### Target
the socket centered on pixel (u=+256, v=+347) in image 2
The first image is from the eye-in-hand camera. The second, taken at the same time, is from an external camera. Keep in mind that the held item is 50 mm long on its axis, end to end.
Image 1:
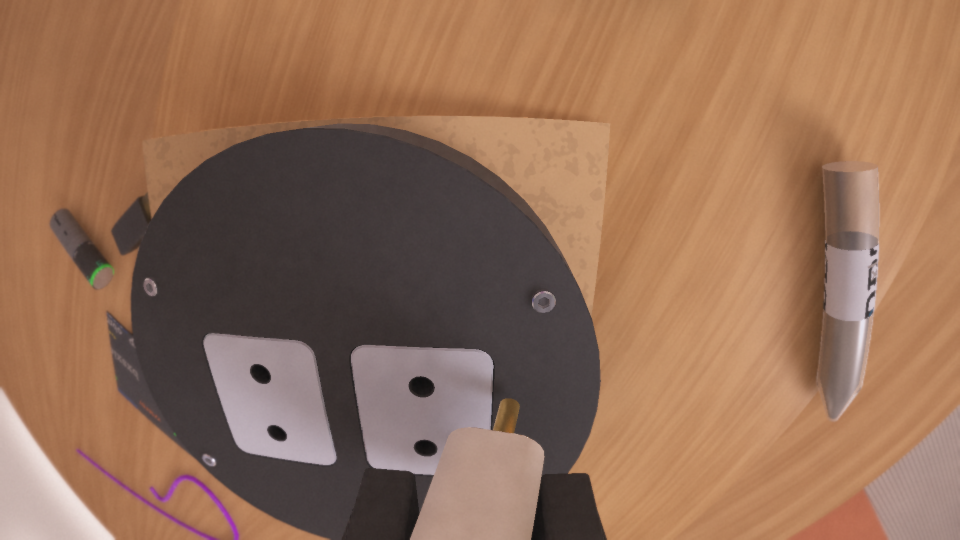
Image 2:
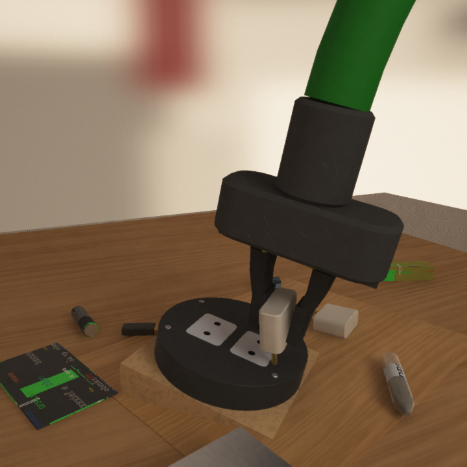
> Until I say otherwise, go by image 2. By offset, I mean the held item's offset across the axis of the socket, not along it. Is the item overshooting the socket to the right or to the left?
right
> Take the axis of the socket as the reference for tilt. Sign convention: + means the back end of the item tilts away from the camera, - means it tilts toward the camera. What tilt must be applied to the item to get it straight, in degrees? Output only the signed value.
+5.1
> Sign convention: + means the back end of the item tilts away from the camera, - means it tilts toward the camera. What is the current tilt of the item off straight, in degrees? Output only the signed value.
-5.1
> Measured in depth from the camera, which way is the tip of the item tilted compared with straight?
Away from the camera
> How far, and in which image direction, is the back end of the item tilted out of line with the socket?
13.0° to the left
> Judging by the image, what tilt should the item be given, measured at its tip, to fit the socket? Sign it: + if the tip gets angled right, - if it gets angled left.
-13.0°
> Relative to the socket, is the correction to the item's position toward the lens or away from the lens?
Away from the lens
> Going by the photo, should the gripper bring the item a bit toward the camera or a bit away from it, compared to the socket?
A bit away from the camera, 6 mm.
